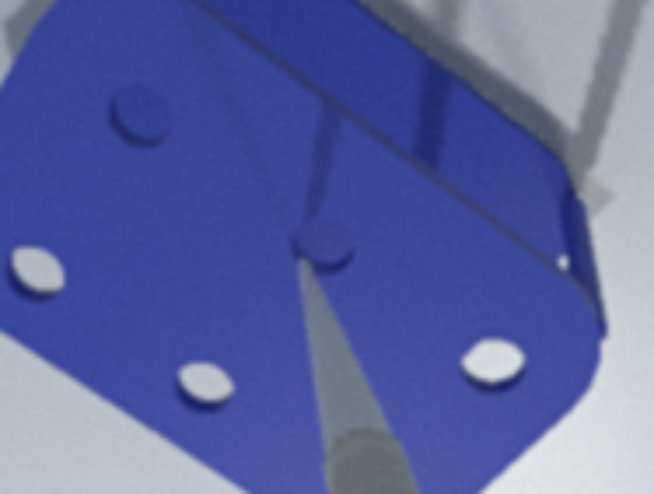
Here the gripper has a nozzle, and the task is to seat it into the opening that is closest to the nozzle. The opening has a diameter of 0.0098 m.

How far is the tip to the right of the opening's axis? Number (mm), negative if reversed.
-2.2
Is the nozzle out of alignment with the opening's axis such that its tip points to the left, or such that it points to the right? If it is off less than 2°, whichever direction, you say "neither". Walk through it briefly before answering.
Tip at [303, 263]
50 mm back along its center line: [361, 452]
If it were straight, that would be at [253, 450]
The difference has a component of 104.6 px to the right
At about 8.45 px/mm, that's 104.6 / 8.45 = 12.4 mm
Its back end leans asin(12.4 / 50) = 14° that way, so its tip points to the left
Final answer: Left
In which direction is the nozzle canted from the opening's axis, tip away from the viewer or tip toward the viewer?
Away
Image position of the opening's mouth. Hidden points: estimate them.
[322, 246]
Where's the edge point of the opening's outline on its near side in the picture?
[330, 217]
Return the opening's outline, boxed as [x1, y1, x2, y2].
[290, 216, 355, 275]
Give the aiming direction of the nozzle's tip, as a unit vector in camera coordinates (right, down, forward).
[-0.08, -0.55, 0.83]
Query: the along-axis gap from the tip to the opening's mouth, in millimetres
1.2
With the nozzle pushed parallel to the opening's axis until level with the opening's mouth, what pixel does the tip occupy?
[304, 260]
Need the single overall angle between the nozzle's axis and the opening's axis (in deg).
15
